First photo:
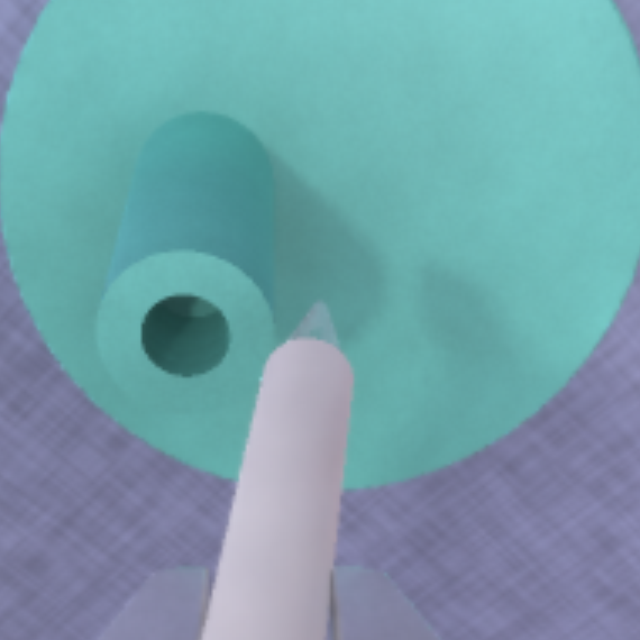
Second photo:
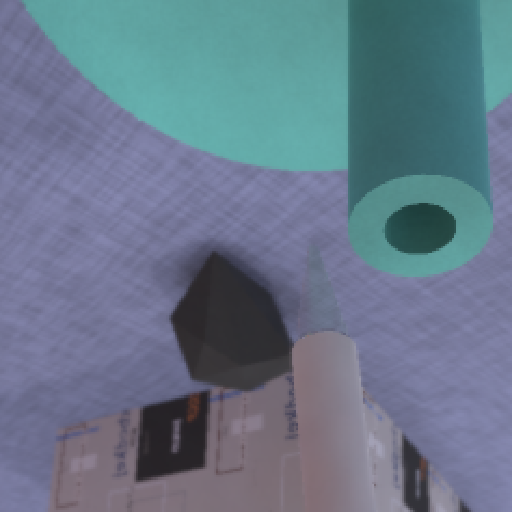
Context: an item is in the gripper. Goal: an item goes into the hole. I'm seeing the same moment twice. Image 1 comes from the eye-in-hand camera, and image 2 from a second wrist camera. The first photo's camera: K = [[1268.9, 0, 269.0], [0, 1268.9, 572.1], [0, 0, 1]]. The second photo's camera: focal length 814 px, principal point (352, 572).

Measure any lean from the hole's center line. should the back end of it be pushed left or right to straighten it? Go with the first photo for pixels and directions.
right

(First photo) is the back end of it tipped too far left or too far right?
left

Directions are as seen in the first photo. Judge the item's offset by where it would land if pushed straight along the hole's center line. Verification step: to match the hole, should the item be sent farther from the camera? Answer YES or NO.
YES

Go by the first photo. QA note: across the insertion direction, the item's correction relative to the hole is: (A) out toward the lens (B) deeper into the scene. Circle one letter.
B

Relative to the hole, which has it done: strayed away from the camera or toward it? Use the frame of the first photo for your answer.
toward

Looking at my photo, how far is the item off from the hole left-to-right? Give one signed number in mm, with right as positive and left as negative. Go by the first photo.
+14.8 mm

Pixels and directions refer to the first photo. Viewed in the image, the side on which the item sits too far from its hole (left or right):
Right
